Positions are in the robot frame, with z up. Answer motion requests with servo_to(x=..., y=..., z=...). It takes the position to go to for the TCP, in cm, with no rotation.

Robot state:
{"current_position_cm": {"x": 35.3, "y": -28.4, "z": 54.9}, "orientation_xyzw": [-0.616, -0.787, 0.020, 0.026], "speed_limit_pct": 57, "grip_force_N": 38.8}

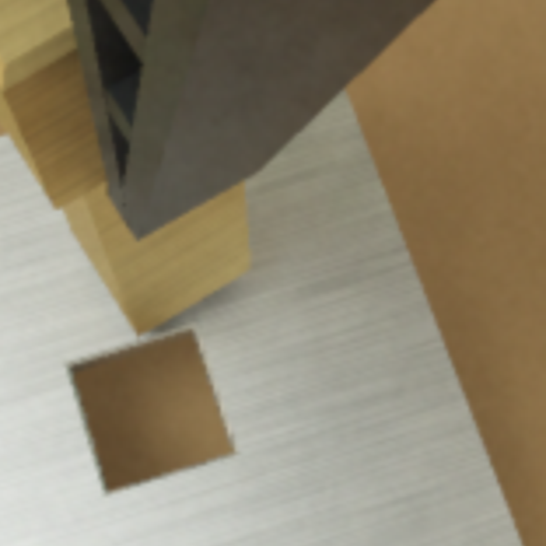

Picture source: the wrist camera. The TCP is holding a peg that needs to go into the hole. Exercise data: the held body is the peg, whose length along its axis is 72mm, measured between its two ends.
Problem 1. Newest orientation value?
[-0.616, -0.787, 0.020, 0.026]
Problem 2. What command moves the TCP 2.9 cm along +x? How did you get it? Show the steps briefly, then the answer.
Now at {"x": 35.3, "y": -28.4, "z": 54.9}
Move by {"x": 2.9, "y": 0.0, "z": 0.0}
x: 35.3 + 2.9 = 38.2
y: -28.4 + 0.0 = -28.4
z: 54.9 + 0.0 = 54.9
Final answer: servo_to(x=38.2, y=-28.4, z=54.9)
